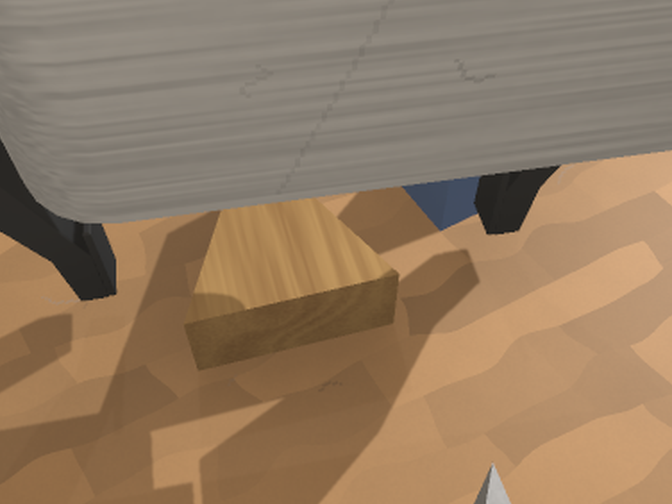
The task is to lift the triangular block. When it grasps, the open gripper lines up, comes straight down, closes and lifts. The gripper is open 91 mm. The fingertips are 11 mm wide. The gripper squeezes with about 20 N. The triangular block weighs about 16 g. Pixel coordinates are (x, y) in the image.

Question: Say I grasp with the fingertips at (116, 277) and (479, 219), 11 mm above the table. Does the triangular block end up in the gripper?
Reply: Yes.
